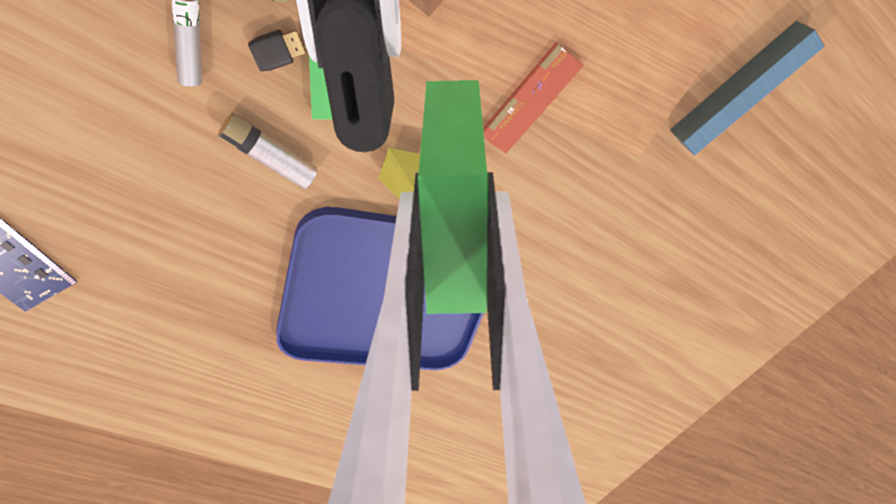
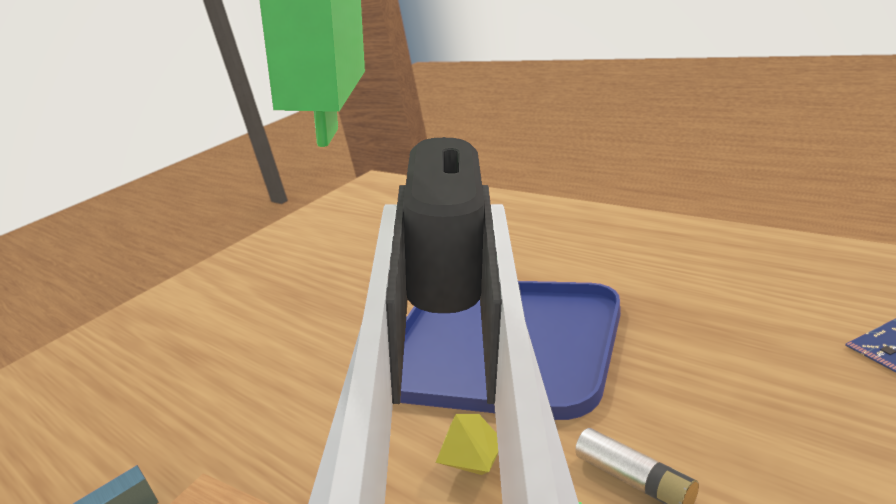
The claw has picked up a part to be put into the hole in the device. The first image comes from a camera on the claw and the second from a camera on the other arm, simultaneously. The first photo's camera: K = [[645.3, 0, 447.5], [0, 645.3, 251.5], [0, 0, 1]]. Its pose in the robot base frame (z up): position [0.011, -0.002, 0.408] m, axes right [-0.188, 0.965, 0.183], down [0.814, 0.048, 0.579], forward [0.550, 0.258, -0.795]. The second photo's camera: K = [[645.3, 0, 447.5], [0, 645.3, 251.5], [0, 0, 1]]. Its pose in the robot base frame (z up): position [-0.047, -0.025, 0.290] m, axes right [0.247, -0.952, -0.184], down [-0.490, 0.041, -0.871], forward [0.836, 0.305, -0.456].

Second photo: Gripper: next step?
Turn the part 2° anticlockwise, as seen from its rear end. Move the part 0.026 m to the right and 0.011 m toward the viewer. Then push it straight in.
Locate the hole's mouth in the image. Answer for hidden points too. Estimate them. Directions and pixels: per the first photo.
[350, 98]
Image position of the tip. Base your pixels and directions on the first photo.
[453, 125]
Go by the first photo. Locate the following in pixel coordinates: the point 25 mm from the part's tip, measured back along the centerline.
[454, 170]
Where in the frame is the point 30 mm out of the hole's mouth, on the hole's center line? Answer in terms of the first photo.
[333, 151]
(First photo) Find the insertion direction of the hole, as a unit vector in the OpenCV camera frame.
[0.00, -0.59, 0.81]
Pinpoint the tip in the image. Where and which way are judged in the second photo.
[328, 137]
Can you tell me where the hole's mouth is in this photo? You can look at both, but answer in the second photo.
[451, 160]
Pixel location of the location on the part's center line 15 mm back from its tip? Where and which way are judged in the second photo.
[321, 67]
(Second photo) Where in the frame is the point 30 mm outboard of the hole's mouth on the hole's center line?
[452, 8]
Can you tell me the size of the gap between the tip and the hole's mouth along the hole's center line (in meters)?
0.002
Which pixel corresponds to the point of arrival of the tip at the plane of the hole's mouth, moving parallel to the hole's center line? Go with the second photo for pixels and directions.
[328, 146]
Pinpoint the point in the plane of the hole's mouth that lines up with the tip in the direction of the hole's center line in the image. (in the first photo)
[453, 121]
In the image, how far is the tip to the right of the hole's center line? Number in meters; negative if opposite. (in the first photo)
0.028
